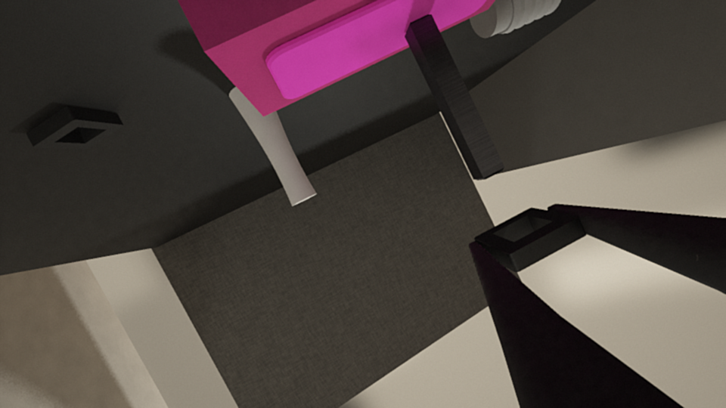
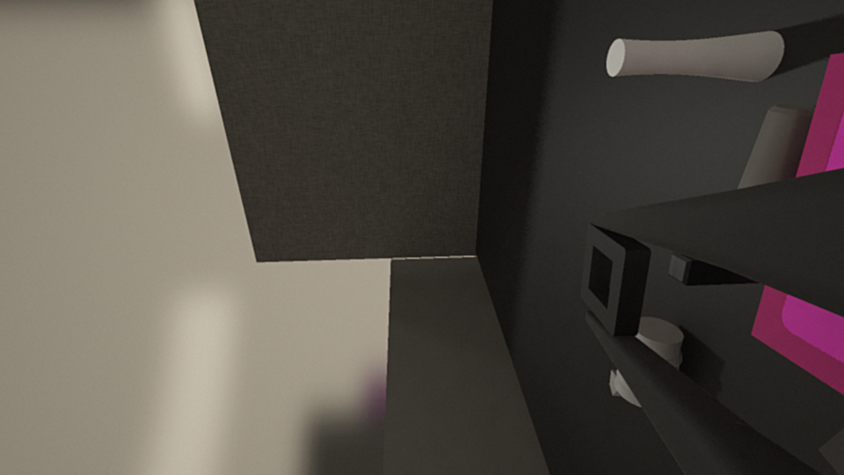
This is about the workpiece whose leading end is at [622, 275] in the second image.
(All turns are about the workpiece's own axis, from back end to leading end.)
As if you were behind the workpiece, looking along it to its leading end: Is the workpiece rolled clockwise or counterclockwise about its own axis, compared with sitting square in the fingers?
clockwise

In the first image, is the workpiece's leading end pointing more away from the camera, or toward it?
toward

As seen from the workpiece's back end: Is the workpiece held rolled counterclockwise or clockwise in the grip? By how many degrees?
8° clockwise

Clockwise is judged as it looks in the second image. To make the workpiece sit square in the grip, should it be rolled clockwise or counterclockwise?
counterclockwise
